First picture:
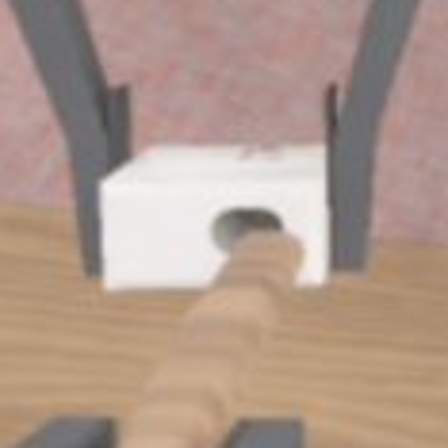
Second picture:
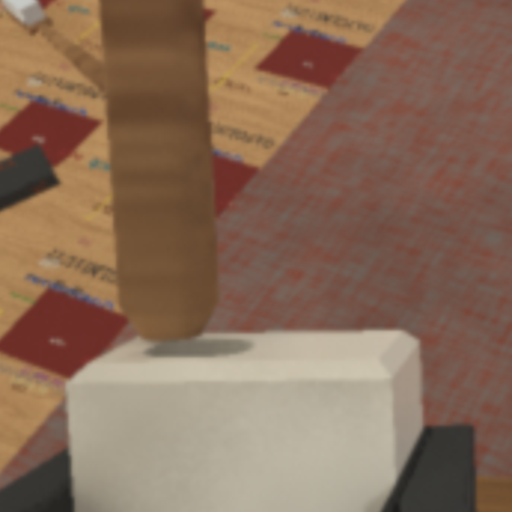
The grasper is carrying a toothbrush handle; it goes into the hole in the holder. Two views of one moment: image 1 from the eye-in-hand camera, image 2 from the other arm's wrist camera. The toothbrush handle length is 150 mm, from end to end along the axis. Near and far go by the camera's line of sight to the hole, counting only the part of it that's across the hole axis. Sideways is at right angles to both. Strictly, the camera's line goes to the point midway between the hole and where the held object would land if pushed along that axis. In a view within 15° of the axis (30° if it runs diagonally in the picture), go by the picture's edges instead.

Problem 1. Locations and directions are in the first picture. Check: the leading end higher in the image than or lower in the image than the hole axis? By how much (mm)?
2.5 mm lower

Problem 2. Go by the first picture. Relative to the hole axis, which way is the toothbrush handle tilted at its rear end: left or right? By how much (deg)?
0°

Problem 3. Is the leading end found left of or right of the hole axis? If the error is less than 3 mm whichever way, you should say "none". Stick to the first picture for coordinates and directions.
right

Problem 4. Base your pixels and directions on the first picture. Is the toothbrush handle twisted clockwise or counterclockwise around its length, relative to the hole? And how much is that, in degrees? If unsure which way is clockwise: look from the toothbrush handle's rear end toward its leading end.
0°
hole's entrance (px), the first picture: [247, 231]
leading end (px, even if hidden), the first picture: [273, 247]
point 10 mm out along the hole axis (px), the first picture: [238, 245]
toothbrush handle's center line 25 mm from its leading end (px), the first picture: [252, 284]
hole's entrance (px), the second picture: [200, 348]
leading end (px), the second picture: [171, 335]
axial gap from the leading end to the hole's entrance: 1.0 mm
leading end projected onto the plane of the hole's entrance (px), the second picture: [172, 343]
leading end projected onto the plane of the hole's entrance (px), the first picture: [274, 246]
